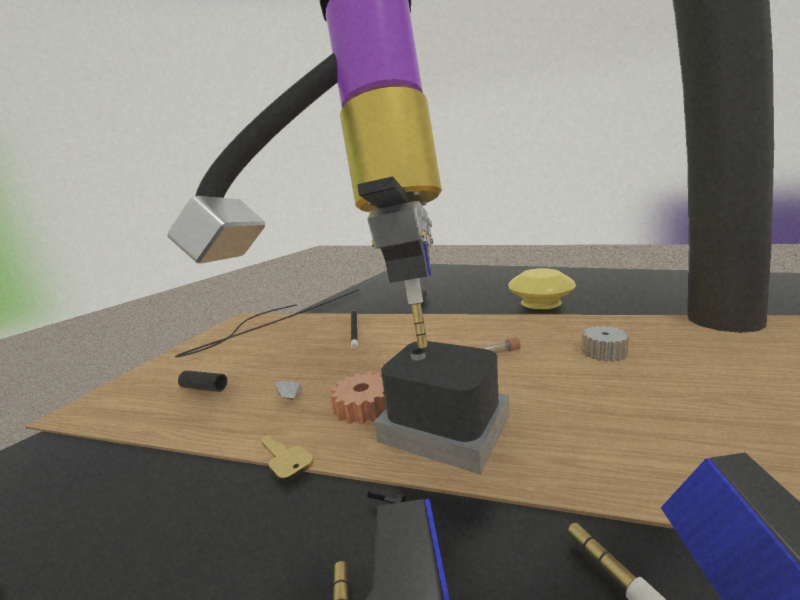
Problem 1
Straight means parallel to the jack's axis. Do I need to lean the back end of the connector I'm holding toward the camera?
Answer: Yes.
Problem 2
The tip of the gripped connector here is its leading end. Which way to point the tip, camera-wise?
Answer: Away from the camera.
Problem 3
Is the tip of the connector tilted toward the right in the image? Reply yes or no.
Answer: yes
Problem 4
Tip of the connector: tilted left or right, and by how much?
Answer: Right by 4°
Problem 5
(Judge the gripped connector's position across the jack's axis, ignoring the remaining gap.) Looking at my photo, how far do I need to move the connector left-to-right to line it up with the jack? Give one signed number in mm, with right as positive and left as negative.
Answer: -3.9 mm
